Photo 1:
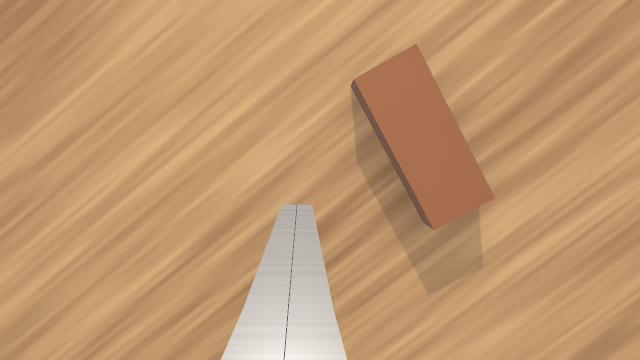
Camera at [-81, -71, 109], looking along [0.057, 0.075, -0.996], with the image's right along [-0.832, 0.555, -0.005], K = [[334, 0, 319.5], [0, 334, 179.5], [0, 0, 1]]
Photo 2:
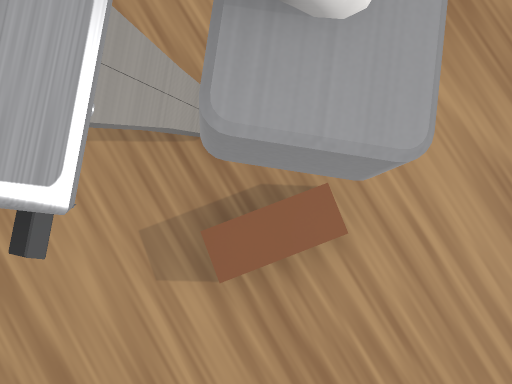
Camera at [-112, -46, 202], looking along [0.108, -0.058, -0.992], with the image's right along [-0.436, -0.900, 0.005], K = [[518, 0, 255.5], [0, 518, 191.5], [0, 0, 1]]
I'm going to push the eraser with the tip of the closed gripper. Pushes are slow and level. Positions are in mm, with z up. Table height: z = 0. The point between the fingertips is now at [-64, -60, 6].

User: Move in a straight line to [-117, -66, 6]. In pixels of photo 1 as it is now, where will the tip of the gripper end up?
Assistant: [431, 97]

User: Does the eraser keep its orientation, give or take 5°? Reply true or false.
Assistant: false
